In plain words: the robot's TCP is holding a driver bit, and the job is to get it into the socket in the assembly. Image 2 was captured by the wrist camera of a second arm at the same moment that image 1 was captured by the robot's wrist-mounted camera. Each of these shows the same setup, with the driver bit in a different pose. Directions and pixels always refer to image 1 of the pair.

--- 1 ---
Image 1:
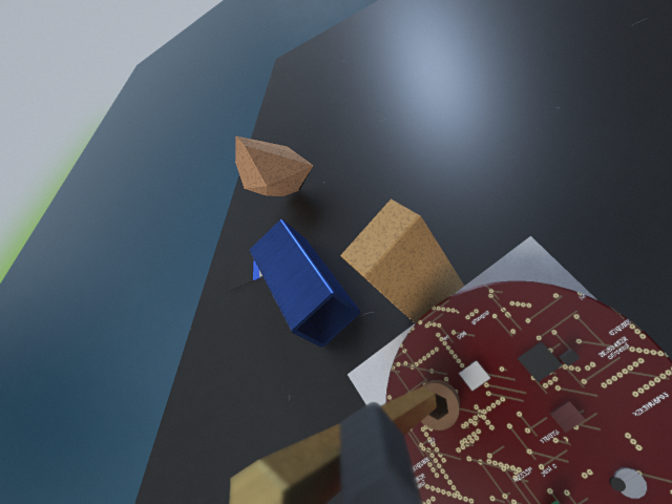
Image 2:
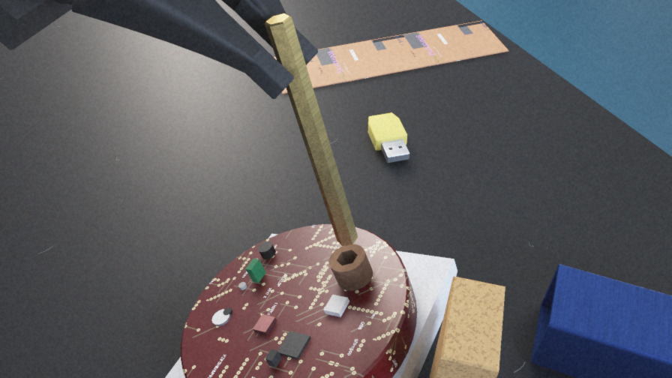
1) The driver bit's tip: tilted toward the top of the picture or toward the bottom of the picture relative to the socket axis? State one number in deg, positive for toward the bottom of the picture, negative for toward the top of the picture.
1
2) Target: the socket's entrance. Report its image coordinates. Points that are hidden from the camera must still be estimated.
(436, 406)
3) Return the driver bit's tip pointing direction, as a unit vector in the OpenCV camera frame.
[0.41, 0.25, 0.88]

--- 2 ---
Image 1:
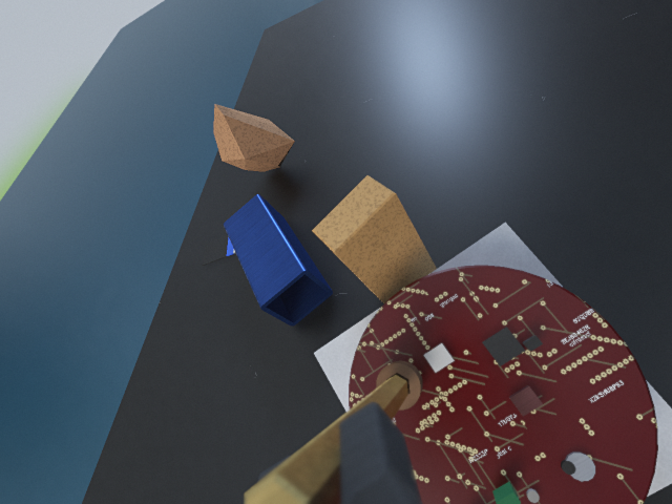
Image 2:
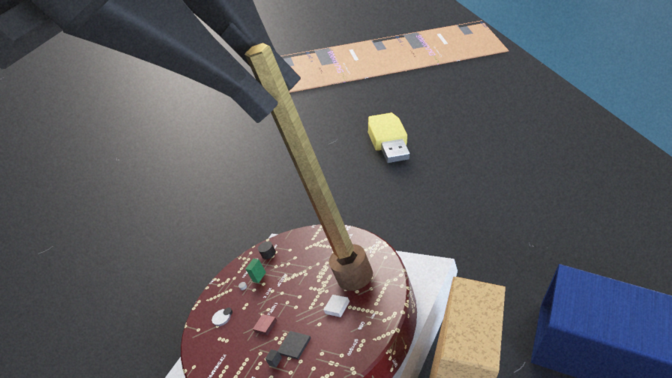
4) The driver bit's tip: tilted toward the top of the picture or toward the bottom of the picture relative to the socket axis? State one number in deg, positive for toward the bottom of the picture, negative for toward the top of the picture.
0
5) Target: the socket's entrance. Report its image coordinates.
(398, 386)
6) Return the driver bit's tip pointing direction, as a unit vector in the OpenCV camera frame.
[0.29, 0.21, 0.93]

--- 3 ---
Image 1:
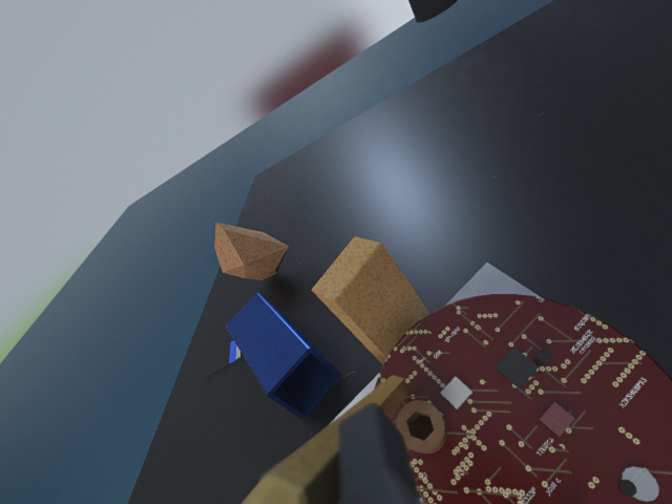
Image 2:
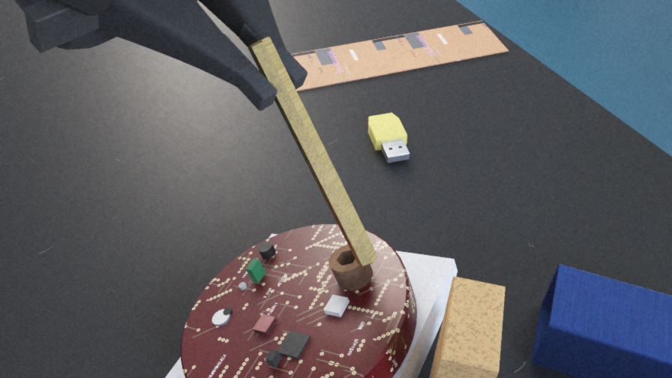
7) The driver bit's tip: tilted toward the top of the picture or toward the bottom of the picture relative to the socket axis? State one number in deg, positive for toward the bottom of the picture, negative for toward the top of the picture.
-18
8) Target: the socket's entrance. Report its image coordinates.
(419, 425)
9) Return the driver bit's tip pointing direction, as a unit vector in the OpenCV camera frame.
[0.29, 0.21, 0.93]

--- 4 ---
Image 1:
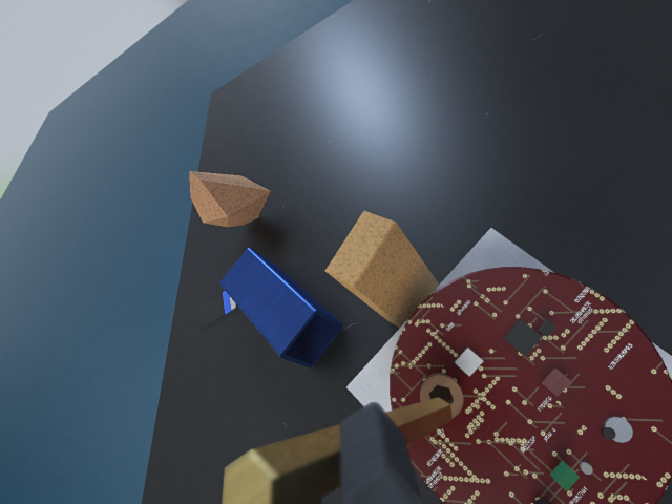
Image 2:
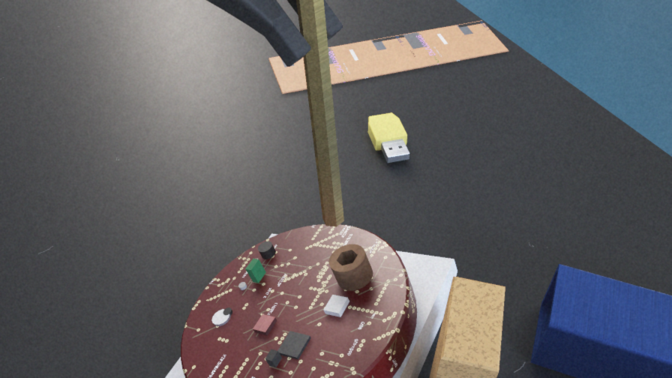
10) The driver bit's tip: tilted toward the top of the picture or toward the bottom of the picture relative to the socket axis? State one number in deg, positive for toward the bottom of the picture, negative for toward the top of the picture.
4
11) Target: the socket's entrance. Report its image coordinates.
(441, 397)
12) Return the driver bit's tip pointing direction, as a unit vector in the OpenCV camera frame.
[0.47, 0.28, 0.84]

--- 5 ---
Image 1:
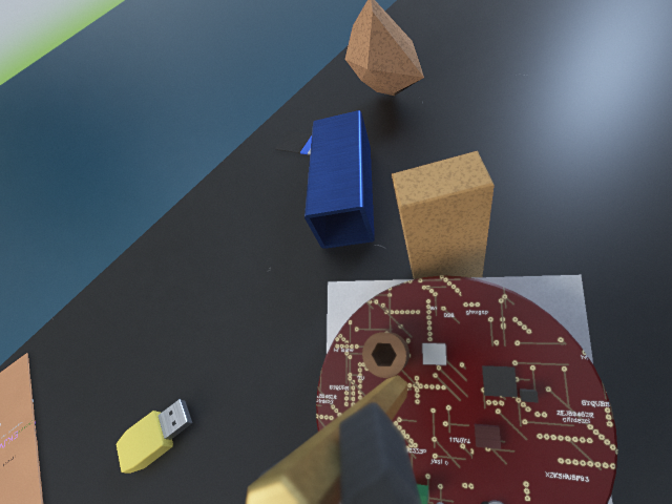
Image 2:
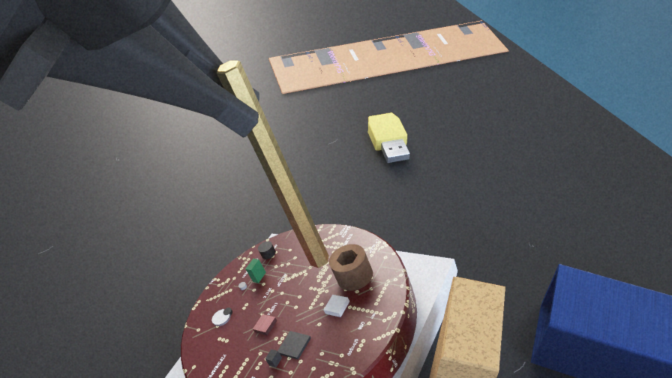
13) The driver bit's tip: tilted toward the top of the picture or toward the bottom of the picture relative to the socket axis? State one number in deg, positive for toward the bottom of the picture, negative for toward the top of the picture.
0
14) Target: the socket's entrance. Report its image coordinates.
(383, 354)
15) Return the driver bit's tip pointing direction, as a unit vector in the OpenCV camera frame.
[0.29, 0.21, 0.93]

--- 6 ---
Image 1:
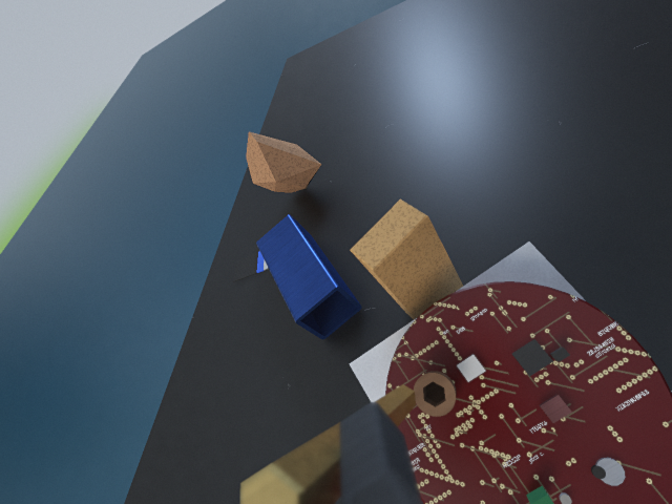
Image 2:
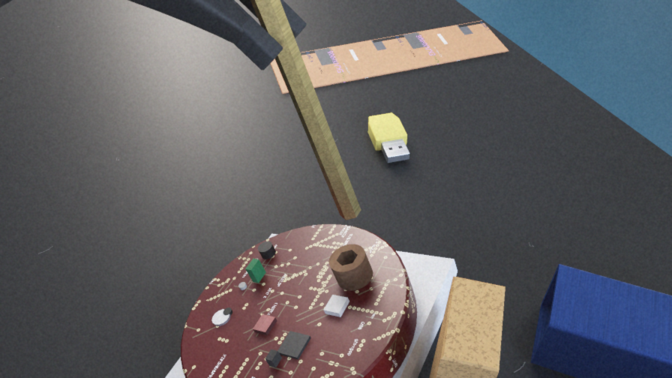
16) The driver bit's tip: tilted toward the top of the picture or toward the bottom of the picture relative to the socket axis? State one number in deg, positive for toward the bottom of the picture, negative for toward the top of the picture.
0
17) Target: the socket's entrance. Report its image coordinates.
(434, 394)
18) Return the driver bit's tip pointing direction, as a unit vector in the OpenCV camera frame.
[0.32, 0.25, 0.91]
